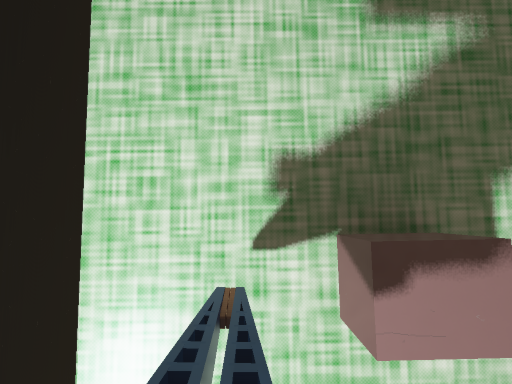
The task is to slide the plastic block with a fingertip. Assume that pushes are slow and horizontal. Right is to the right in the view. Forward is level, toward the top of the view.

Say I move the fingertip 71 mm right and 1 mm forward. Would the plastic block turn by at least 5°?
No.

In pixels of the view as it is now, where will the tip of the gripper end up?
(388, 290)

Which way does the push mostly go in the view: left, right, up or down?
right

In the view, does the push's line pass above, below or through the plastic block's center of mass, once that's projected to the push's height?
Through it

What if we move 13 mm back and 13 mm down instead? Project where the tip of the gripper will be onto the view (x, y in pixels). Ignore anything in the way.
(232, 312)

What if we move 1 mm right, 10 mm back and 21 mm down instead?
(235, 301)
